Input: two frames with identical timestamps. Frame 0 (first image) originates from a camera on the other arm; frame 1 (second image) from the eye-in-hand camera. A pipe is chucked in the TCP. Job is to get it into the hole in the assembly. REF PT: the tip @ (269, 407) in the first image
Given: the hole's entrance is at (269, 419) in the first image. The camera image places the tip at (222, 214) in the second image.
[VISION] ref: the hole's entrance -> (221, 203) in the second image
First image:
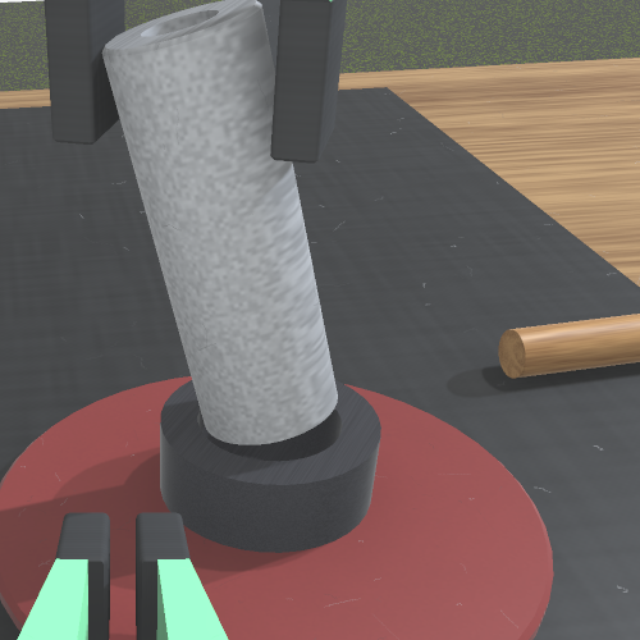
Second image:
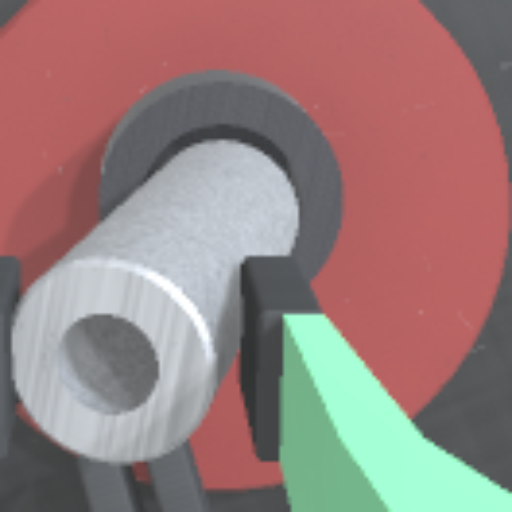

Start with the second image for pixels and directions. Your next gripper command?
Tilt the pipe's rear end 15 degrees right, pivoting on its tip. Move the pipe 0.9 mm up in the image. Then slide it straight in.
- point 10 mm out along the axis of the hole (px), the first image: (273, 368)
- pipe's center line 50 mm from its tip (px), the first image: (200, 110)
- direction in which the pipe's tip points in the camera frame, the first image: [0.27, 0.82, 0.50]
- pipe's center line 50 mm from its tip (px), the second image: (136, 326)
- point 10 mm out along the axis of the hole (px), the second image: (226, 220)
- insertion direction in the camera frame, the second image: [0.00, -0.22, 0.98]
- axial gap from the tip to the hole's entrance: 3.1 mm
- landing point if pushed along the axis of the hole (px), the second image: (221, 209)
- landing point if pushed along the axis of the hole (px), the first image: (268, 422)

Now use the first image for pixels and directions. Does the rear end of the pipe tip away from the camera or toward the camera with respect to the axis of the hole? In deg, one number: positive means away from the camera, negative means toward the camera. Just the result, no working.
+1
